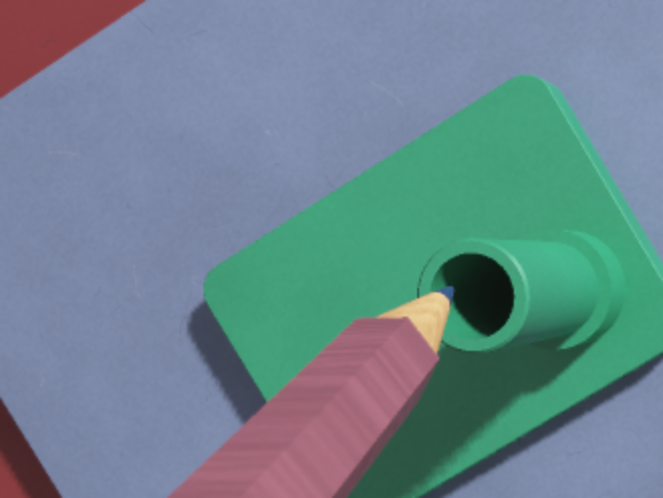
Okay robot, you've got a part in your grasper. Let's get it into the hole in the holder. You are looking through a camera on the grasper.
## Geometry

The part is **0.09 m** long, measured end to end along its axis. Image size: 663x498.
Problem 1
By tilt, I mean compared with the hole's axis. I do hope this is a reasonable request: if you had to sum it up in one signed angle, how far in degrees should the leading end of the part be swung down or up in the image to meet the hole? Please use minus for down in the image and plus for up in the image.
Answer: -16°
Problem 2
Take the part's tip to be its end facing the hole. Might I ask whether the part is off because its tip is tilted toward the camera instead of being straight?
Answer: No
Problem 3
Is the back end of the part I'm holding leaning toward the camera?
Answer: Yes.
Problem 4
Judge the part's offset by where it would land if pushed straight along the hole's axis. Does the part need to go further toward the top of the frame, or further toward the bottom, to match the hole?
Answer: Further toward the bottom
